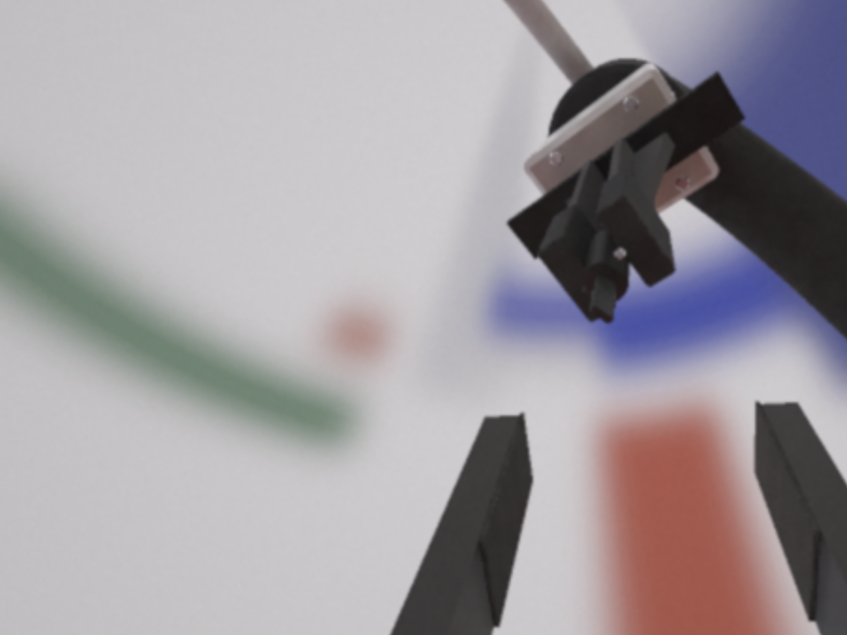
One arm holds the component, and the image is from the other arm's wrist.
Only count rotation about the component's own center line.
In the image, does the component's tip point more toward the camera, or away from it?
Toward
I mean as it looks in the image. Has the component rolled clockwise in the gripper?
No
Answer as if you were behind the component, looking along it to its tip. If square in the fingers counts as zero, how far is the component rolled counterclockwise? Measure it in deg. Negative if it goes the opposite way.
-18
